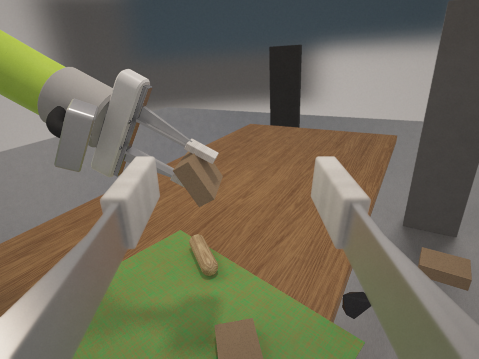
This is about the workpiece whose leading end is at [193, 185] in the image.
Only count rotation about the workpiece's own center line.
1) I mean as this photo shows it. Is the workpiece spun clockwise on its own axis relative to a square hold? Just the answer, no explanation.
yes

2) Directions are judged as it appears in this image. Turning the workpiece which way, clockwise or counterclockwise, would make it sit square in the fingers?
counterclockwise

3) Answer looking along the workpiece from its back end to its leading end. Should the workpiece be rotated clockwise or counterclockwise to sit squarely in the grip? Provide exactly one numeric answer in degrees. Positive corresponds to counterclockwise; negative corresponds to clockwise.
-31.2

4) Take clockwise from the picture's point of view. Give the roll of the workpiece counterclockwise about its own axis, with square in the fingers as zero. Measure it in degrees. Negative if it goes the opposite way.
-31.2
